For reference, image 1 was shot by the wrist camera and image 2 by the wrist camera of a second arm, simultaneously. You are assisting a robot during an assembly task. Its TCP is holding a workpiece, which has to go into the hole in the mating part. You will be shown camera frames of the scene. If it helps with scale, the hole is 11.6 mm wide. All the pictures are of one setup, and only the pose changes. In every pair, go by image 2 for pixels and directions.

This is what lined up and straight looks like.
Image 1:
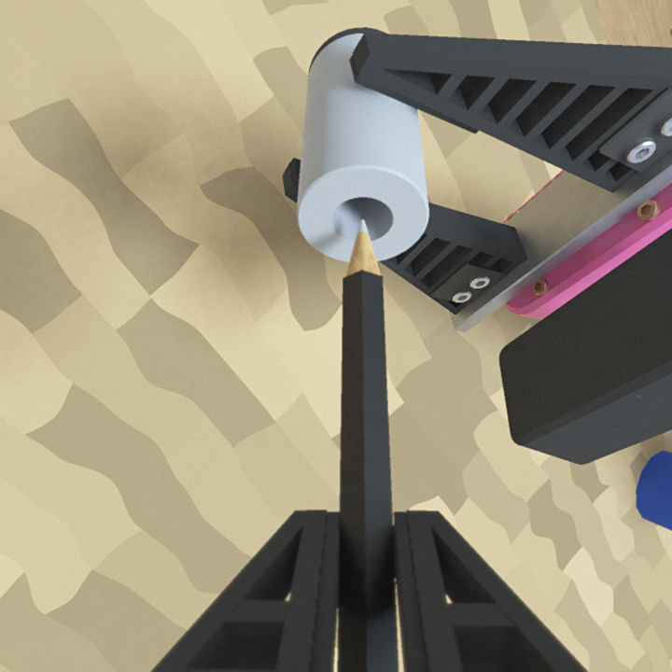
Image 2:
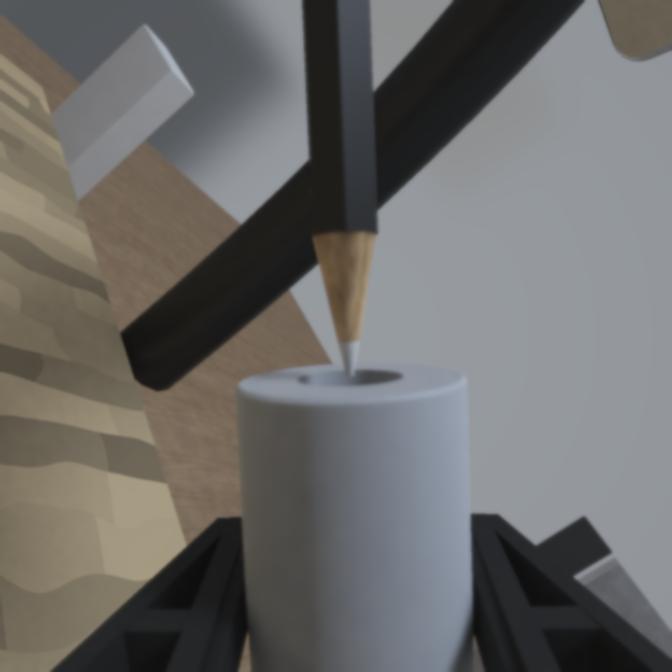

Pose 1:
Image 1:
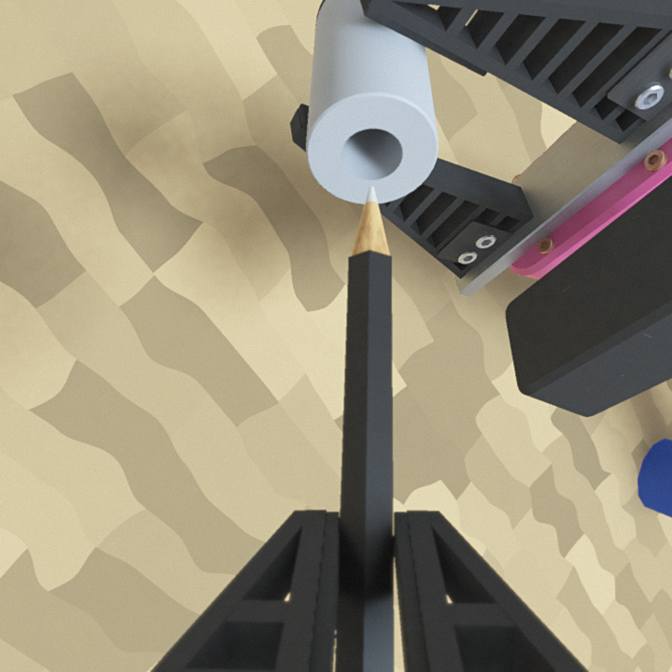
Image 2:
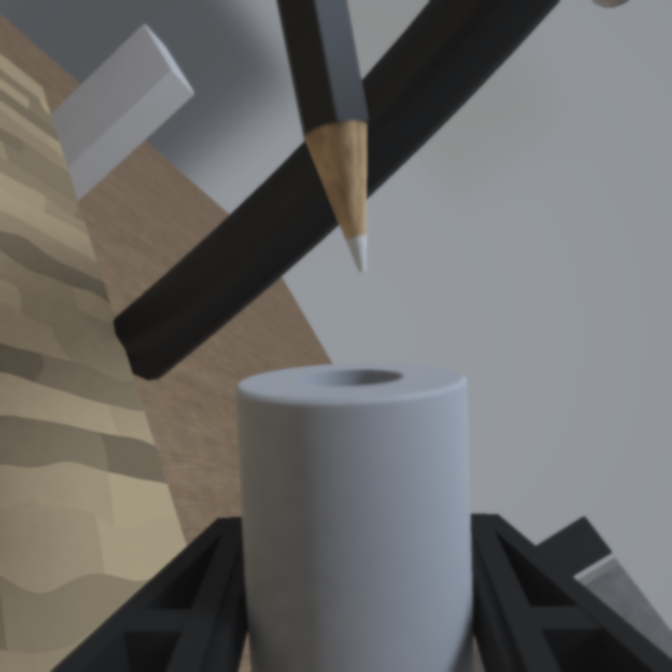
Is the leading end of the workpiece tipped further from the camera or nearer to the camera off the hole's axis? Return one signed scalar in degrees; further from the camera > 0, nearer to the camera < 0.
4
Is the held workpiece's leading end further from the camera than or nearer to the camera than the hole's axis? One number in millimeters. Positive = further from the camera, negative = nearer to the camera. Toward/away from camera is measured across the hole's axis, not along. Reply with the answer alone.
1.5
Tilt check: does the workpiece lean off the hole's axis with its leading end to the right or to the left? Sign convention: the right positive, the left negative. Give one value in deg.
9
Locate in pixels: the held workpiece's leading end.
(362, 271)
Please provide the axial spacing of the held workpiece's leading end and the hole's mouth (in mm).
11.4

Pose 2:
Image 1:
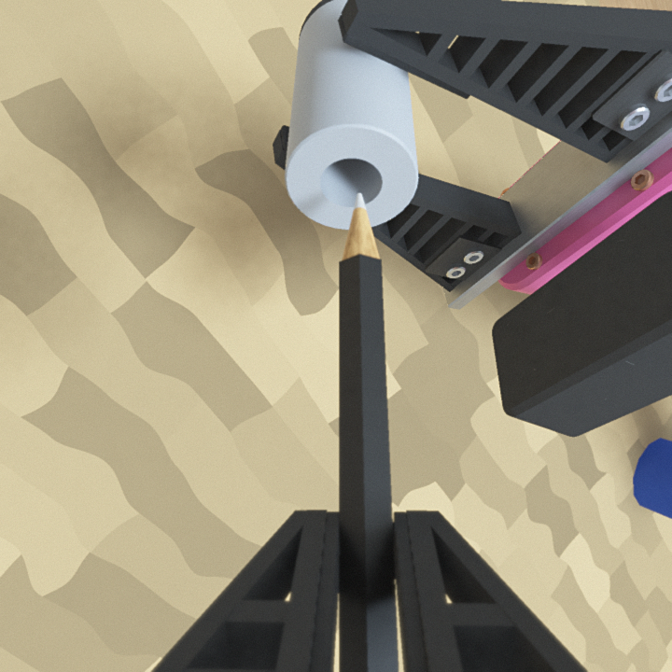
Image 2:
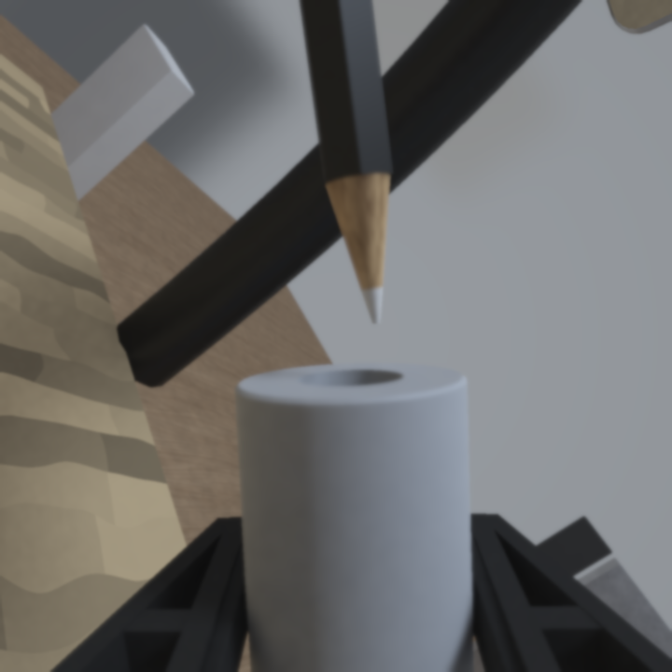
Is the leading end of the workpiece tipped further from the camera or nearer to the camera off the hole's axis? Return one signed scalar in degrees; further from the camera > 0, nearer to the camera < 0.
4
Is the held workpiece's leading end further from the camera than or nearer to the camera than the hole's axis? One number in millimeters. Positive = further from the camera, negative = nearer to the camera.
0.2
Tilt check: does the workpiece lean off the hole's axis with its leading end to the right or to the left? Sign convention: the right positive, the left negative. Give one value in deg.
5
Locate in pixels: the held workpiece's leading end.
(376, 322)
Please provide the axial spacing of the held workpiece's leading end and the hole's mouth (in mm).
5.8
